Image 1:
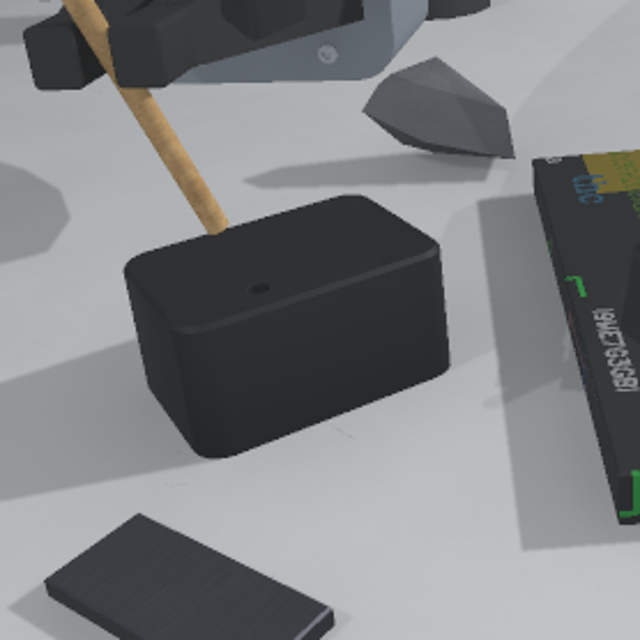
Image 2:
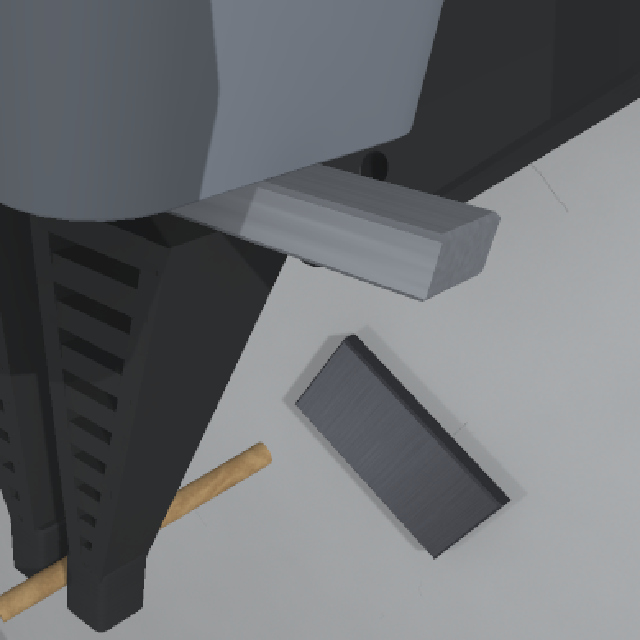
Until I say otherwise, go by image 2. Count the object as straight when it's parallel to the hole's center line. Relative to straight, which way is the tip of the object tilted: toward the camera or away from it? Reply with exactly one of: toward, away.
toward
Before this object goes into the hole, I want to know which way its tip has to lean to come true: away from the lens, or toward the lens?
Away from the lens
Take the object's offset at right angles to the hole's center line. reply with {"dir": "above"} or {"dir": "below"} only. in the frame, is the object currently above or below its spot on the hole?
{"dir": "below"}
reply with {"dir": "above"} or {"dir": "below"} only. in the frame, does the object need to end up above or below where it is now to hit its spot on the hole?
{"dir": "above"}
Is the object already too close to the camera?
No
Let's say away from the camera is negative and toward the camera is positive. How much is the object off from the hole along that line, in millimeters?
-16.0 mm
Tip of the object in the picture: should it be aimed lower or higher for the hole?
lower
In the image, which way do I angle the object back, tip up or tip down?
Tip down
